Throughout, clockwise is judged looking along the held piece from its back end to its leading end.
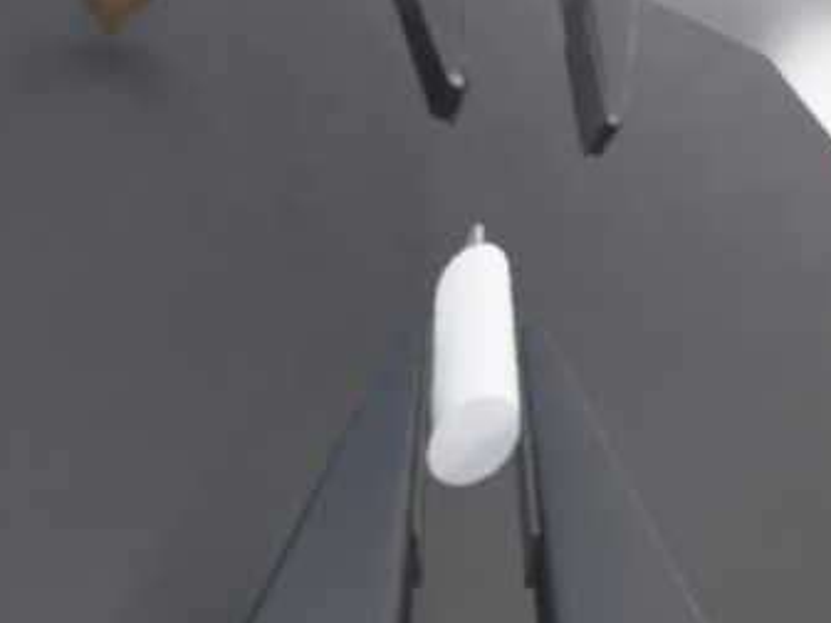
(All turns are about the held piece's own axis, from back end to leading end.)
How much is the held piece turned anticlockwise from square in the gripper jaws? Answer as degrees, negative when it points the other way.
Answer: -21
